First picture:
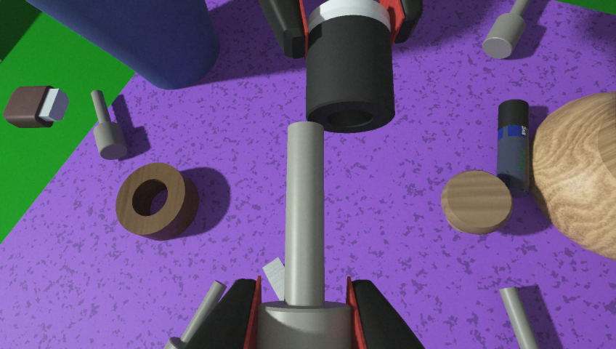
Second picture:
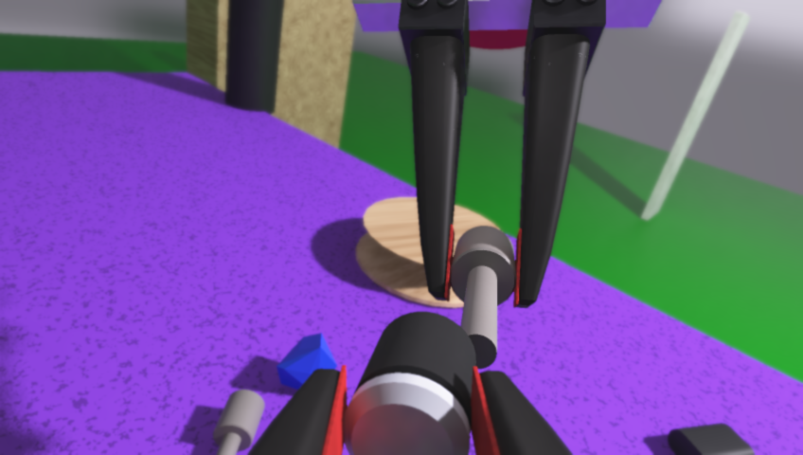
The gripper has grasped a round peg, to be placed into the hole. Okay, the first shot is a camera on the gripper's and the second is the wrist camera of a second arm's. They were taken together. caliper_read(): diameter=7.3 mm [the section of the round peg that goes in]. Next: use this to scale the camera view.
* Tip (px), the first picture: [305, 128]
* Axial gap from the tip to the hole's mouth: 2.4 mm
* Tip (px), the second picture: [476, 351]
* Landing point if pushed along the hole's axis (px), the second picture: [476, 358]
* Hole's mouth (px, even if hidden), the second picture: [426, 355]
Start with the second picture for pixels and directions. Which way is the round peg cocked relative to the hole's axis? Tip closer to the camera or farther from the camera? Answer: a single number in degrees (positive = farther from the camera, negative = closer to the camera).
1
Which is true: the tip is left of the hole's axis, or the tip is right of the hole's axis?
Right
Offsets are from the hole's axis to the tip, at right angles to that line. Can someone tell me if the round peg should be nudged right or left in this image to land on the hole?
It should be nudged left.
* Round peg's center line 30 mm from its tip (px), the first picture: [304, 282]
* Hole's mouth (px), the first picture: [349, 119]
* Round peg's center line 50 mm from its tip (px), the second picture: [484, 256]
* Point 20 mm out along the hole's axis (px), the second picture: [438, 308]
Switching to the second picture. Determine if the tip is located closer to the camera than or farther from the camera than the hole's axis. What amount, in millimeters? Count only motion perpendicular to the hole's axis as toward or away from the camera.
Closer, 1.5 mm
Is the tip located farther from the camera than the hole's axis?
No
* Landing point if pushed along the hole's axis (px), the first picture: [305, 117]
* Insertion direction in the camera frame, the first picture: [0.01, -0.97, 0.24]
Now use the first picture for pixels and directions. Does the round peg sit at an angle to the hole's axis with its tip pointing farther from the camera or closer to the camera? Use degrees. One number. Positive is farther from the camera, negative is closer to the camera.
1
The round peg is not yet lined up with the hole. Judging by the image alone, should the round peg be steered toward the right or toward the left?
Toward the right
